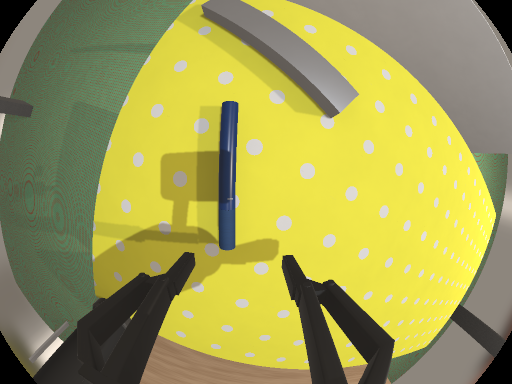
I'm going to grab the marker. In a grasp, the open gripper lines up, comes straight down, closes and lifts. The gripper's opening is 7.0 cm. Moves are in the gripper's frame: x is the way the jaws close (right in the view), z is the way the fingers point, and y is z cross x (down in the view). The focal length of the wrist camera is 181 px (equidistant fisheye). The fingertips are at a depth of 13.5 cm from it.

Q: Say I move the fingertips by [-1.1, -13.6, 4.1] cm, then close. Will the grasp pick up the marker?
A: Yes.

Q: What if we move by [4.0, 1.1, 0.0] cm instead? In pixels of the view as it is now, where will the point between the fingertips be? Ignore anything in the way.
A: [287, 273]

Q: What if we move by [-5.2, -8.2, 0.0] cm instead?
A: [169, 154]

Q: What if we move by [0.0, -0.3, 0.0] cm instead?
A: [237, 258]
